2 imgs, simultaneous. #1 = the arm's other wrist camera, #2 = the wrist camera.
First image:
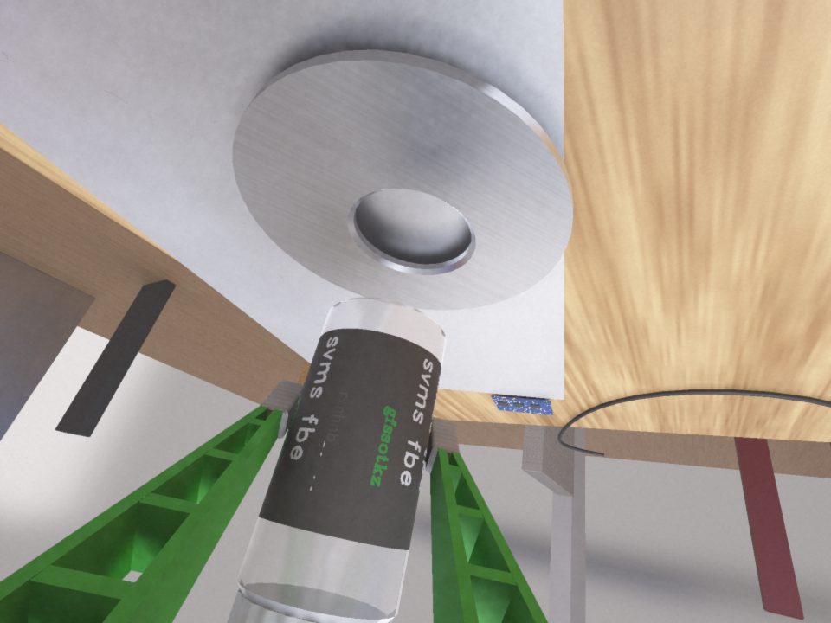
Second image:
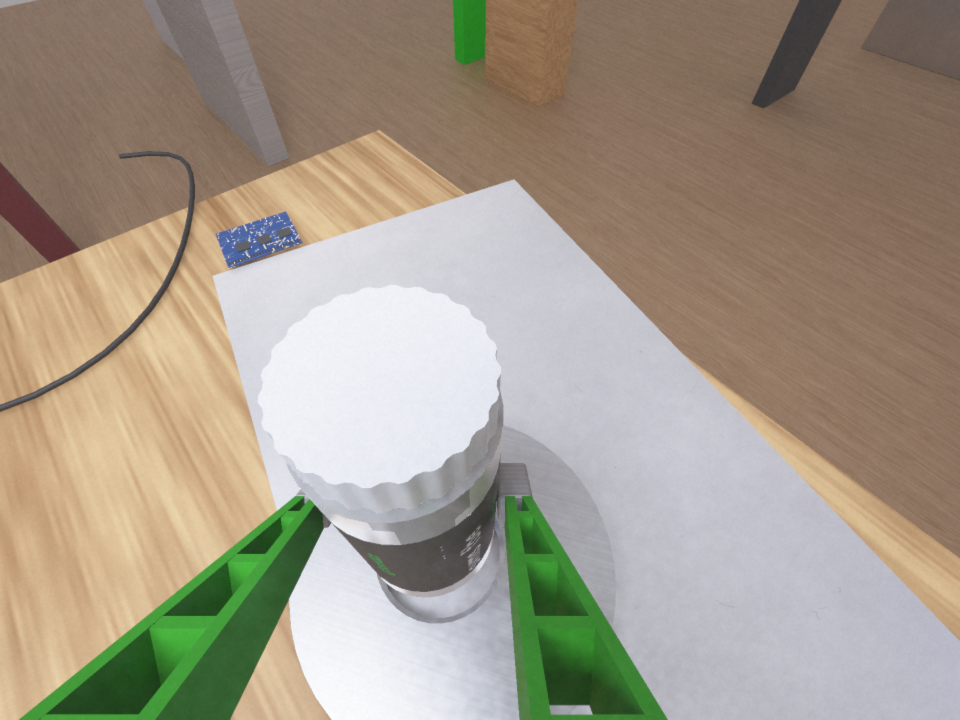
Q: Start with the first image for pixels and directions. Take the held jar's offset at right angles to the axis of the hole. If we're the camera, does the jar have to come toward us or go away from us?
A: away from us

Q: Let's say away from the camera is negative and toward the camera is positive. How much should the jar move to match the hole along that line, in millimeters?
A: -3 mm

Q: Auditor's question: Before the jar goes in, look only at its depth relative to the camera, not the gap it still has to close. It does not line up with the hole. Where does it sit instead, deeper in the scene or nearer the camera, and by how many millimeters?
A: Nearer the camera, 3 mm
